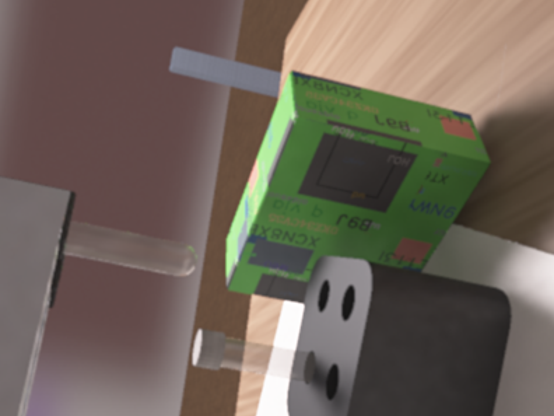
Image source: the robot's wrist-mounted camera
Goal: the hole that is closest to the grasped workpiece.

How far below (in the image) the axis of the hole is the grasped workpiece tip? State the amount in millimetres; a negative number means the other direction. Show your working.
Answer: Tip at [195, 262], hole at [348, 302]
Gap along the axis ≈ 42.4 mm
Pushed straight in, it lands at [346, 292]
Its miss has a component of 9.9 px up in the image
Scale that way ≈ 3.68 px/mm
Offset = 9.9 / 3.68 = 2.7 mm
Answer: -2.7
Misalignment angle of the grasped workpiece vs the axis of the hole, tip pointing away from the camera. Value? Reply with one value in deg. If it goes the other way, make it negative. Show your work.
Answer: If it were straight, the grasped workpiece would be seen about 82° from end-on
It's seen about 82° from end-on
Its tail end leans 82 - 82 = 0°
Answer: 0
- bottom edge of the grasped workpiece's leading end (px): [194, 269]
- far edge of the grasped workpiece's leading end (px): [194, 262]
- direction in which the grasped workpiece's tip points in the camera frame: [0.97, 0.20, 0.17]
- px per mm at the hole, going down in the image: 3.7
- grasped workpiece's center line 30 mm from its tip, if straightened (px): [82, 240]
